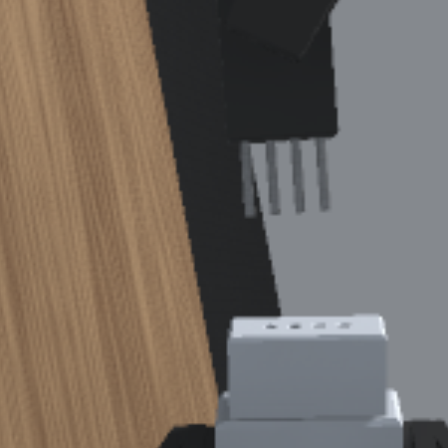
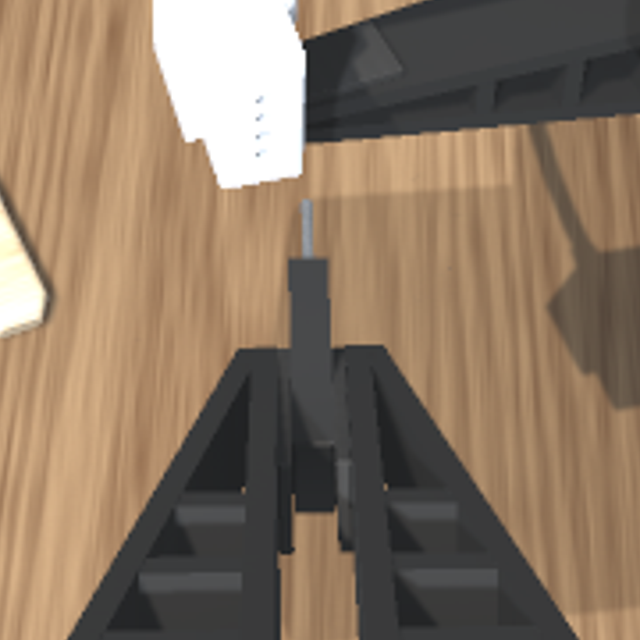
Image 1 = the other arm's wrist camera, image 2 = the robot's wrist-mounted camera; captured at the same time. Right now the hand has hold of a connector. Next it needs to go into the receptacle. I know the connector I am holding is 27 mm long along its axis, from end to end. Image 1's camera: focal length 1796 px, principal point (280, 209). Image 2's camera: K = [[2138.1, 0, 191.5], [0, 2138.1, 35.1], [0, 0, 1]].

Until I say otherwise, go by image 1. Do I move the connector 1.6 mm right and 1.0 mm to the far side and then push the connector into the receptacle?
No. Tilt the connector's rear end 3 degrees right and 15 degrees to the near side, pivoting on its tip. Twist it 3 degrees clockwise, as seen from its rear end. Then make that move, and push it straight in.
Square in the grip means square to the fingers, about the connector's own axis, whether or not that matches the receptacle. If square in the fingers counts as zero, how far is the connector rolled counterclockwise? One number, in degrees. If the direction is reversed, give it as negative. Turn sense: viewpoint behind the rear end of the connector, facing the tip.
0
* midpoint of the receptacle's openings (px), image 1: (306, 325)
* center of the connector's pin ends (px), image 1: (287, 213)
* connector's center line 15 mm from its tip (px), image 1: (277, 65)
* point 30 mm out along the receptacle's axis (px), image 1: (300, 33)
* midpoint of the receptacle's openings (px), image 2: (263, 128)
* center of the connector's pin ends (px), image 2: (307, 228)
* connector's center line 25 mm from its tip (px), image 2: (314, 460)
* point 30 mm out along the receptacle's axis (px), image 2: (354, 370)
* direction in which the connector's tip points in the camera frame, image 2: [0.01, -0.72, 0.69]
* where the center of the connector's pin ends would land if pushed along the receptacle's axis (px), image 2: (273, 138)
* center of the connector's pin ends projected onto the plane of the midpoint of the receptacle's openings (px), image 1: (290, 328)
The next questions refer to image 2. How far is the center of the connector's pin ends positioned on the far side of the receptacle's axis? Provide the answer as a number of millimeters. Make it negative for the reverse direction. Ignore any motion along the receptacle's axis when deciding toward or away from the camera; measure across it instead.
1.8
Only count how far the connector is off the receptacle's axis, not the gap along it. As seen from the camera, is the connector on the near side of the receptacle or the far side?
far
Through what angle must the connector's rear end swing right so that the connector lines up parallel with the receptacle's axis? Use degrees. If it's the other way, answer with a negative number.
15
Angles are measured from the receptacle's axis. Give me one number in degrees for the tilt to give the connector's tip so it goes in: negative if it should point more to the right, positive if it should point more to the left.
+15°
